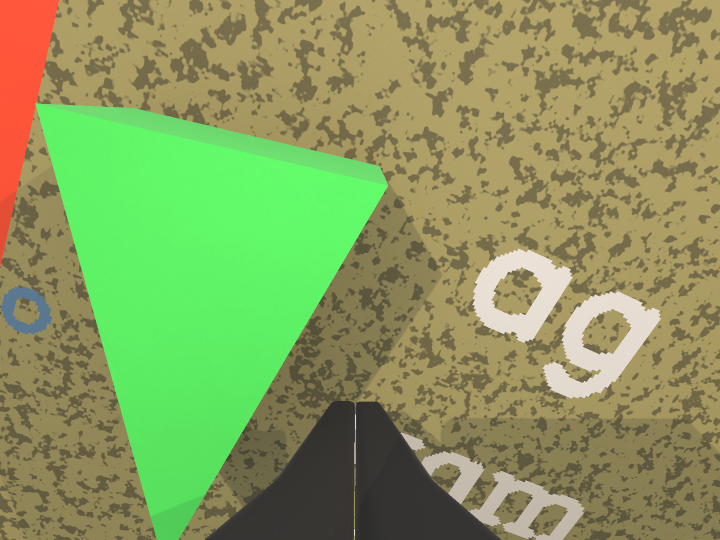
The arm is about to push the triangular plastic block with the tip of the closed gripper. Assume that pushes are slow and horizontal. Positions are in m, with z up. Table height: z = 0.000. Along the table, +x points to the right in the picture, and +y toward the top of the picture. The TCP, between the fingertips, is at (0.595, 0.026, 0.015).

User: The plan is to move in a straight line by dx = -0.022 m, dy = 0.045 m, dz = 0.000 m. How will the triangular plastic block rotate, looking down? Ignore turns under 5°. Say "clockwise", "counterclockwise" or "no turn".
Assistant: counterclockwise

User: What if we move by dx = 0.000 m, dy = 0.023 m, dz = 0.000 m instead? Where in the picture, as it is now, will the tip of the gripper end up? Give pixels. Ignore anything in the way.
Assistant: (354, 339)

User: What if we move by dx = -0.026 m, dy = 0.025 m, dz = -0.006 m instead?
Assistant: (235, 319)

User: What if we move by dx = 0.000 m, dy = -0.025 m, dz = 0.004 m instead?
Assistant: (355, 529)
